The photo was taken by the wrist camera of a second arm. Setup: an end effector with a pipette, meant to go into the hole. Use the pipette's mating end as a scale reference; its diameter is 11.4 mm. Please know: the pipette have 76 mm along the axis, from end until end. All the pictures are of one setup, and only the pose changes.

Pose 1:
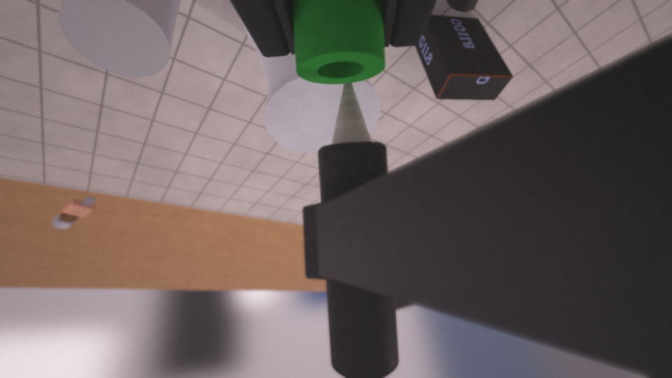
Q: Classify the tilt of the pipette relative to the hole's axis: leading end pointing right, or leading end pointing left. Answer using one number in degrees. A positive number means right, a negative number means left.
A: 0
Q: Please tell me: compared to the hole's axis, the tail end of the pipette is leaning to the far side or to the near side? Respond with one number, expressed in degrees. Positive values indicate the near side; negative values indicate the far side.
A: 0
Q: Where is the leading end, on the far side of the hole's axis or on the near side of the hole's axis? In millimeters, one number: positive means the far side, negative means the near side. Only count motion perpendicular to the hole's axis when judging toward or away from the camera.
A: 4.3
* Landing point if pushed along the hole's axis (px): (347, 75)

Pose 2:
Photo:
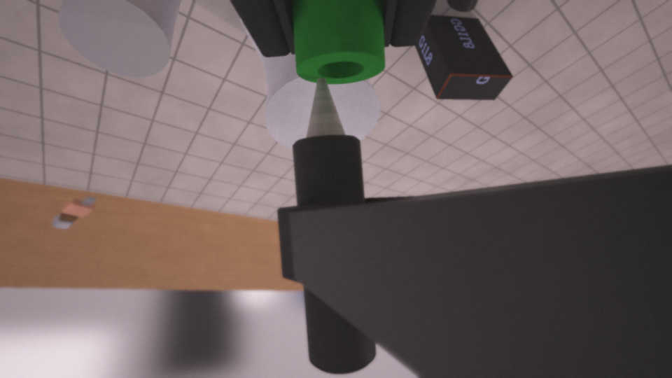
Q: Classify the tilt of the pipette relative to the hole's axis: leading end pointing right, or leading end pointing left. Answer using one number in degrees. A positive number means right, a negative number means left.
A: -1
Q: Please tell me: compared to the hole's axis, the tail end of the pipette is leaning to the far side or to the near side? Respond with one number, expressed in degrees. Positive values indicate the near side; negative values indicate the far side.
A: 1
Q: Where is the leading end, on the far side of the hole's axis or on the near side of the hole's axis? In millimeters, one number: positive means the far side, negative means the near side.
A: 5.4
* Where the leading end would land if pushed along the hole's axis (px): (321, 78)

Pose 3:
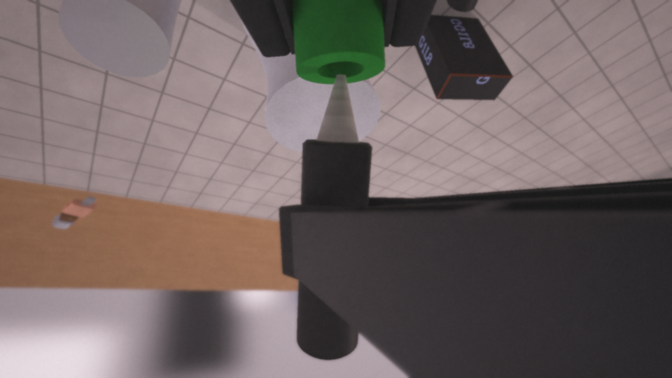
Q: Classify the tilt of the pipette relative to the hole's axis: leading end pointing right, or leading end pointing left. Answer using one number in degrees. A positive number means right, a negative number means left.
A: 7
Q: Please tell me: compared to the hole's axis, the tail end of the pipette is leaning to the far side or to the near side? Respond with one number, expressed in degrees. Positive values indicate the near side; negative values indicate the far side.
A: -9
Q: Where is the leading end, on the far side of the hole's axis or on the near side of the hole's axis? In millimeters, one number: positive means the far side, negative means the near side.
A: 0.1
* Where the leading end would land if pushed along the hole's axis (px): (340, 70)

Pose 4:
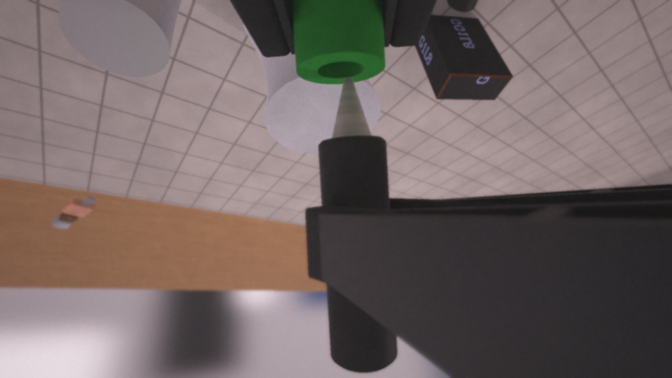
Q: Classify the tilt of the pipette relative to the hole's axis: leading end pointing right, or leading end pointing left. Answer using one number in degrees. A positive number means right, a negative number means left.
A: 0
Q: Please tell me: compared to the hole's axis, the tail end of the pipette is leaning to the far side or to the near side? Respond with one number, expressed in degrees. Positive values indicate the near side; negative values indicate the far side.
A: 0
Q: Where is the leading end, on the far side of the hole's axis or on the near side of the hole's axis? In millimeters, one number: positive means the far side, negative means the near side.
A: 5.0
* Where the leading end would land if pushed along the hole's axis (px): (348, 76)
